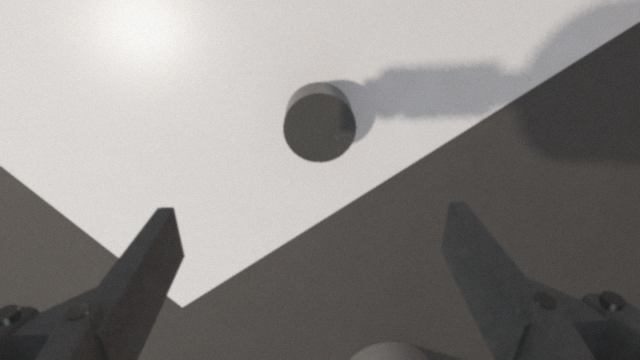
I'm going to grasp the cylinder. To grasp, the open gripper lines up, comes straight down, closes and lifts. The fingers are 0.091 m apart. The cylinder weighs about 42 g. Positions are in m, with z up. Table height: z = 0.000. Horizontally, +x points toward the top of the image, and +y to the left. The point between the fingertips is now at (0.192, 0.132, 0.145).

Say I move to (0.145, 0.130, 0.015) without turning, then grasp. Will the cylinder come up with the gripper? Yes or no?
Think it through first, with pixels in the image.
Open fingertips: (251, 177) and (379, 175)
Their height above the table: 0.015 m
Way in: clear.
Between the pads: nothing. They close 0.007 m to the side of it.
Answer: No

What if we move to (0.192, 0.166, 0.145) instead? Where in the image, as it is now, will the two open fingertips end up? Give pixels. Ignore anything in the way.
(79, 234) and (346, 229)

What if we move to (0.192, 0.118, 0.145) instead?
(222, 232) and (486, 227)
